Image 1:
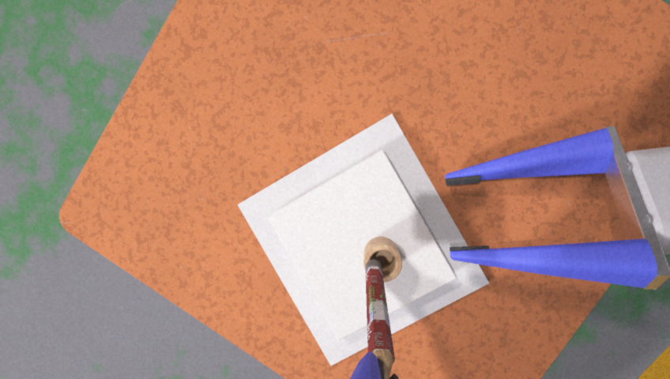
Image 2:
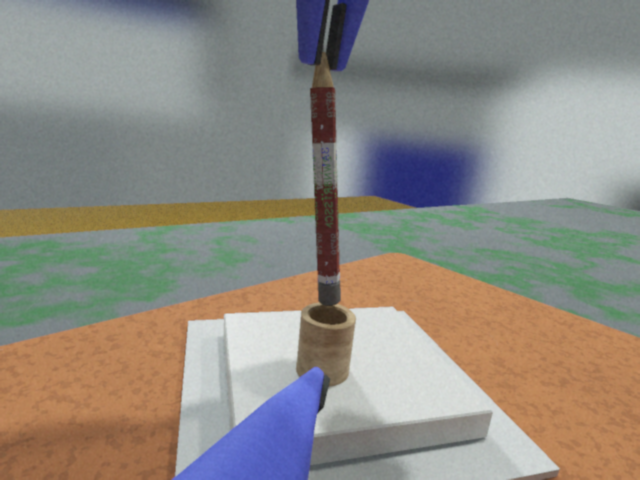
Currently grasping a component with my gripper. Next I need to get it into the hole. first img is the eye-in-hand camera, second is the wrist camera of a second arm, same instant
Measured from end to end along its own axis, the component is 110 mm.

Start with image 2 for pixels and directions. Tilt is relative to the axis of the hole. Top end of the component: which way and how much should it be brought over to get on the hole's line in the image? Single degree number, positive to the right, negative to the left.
7°

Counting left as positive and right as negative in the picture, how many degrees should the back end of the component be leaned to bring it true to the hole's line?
-7°

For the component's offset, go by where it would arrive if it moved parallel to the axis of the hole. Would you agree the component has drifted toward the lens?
No

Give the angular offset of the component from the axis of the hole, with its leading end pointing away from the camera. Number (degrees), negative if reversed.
-1
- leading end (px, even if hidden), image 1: [373, 266]
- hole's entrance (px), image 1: [382, 263]
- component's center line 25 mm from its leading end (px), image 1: [374, 283]
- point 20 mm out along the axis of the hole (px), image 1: [384, 272]
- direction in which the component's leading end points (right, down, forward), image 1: [0.07, -0.18, 0.98]
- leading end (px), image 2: [329, 302]
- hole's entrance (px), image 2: [328, 314]
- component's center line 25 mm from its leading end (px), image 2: [327, 249]
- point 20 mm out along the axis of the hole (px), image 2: [333, 272]
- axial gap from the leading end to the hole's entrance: 3.0 mm
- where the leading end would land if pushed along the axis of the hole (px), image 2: [328, 308]
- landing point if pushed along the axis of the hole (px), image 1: [373, 265]

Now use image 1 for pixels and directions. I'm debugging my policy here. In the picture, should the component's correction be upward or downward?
Upward

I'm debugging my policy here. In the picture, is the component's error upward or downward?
Downward
